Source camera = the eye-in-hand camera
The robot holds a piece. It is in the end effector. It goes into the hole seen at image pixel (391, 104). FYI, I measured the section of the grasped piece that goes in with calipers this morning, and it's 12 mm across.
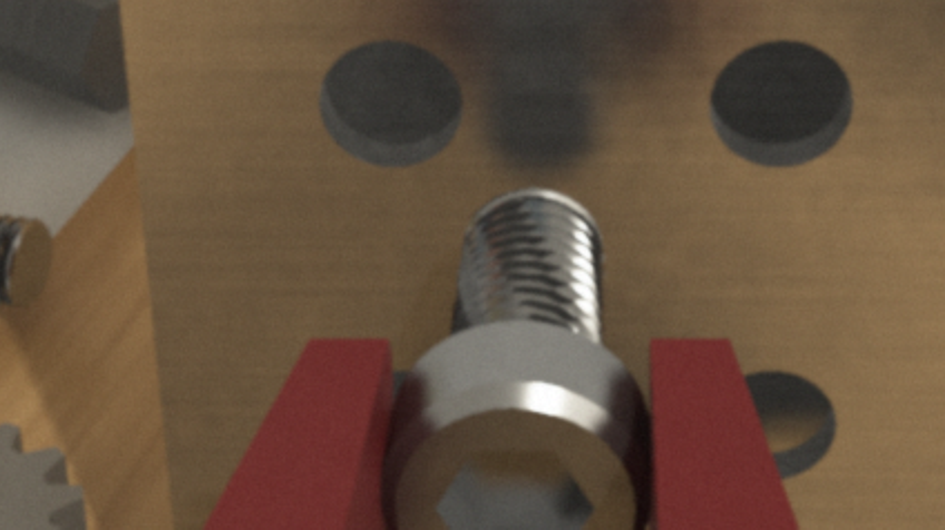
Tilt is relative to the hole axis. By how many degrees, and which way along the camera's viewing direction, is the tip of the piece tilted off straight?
2° away from the camera
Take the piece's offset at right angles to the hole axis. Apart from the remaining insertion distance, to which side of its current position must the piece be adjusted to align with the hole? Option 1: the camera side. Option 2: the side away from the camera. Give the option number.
1
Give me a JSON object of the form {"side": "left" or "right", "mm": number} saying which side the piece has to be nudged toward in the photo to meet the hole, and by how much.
{"side": "left", "mm": 13.5}
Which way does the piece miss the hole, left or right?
right
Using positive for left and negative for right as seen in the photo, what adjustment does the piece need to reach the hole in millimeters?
+13.5 mm
